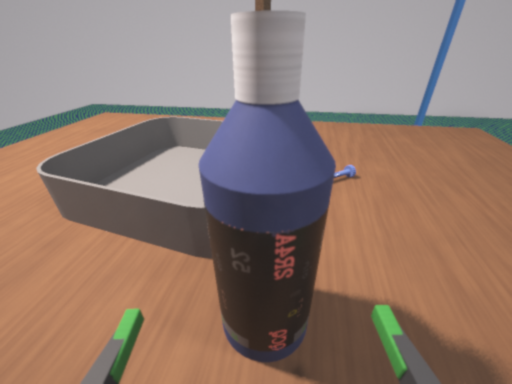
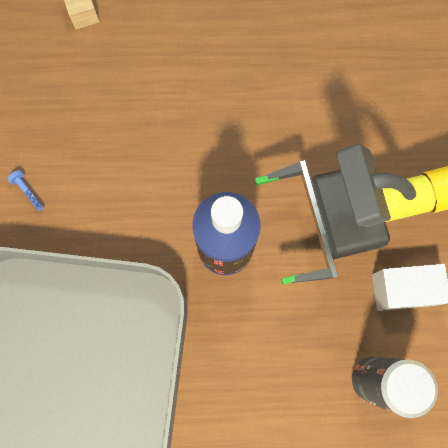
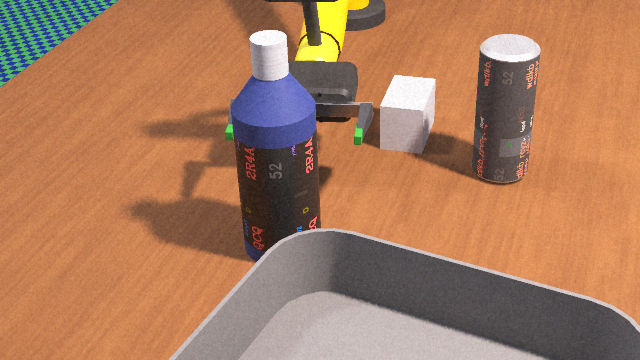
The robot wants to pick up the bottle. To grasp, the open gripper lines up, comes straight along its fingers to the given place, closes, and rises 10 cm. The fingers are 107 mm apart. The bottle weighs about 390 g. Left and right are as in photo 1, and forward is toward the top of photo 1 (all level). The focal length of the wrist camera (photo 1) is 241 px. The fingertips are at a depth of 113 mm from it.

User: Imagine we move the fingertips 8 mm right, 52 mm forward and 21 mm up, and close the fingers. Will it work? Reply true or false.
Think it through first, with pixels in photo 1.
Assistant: Open fingertips: (180, 210) and (357, 208)
Their height above the table: 100 mm
Way in: clear.
The fingers overlap it by 40 mm from their tips.
Width at the pads: 66 mm
Once gripped, the pads press on it head-on.
Weight: about 390 g
Center of mass: (265, 242)
The pads can hold that.
Answer: true

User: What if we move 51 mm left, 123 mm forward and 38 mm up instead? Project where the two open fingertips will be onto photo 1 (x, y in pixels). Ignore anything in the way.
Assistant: (127, 143) and (259, 141)

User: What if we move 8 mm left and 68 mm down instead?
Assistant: (159, 377) and (333, 375)

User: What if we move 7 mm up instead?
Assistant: (138, 304) and (376, 300)

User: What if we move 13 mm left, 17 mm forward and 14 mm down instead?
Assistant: (138, 299) and (330, 296)

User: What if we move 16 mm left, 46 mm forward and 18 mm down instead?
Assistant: (153, 264) and (313, 261)

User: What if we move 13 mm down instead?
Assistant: (149, 329) and (365, 326)
